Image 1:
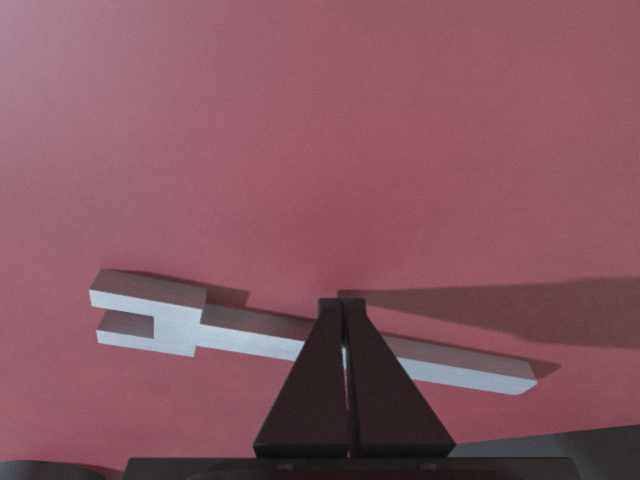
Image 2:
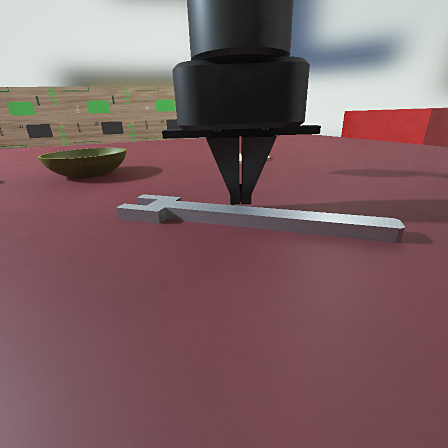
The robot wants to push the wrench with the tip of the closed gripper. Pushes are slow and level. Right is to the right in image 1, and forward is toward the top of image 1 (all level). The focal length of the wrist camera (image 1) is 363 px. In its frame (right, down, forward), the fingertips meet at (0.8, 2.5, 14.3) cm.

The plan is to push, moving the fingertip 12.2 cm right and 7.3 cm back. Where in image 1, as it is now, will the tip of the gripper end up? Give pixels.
(564, 385)

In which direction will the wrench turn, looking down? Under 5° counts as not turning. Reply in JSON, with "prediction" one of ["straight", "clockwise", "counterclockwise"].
{"prediction": "straight"}

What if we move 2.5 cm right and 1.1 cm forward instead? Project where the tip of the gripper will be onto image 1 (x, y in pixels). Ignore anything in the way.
(409, 285)

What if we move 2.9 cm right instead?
(415, 303)
